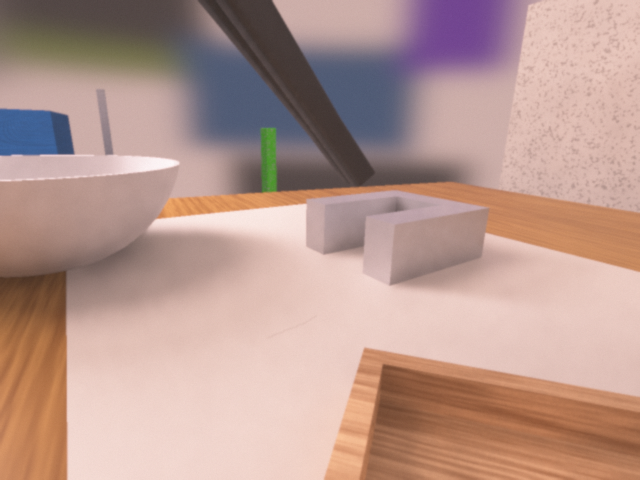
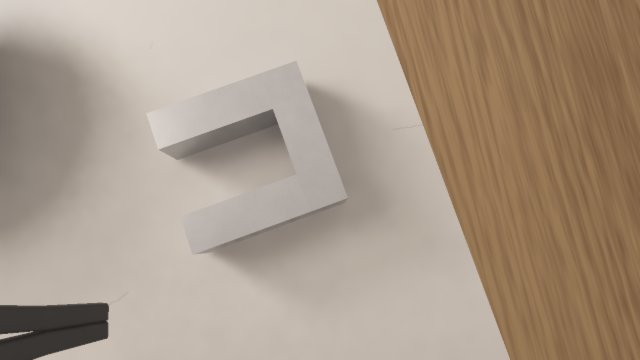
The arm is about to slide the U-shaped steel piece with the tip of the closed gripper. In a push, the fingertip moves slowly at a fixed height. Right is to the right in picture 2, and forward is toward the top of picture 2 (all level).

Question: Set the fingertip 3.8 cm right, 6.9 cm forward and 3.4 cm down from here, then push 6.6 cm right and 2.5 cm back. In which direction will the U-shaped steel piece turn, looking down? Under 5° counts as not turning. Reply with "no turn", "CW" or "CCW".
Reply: CCW
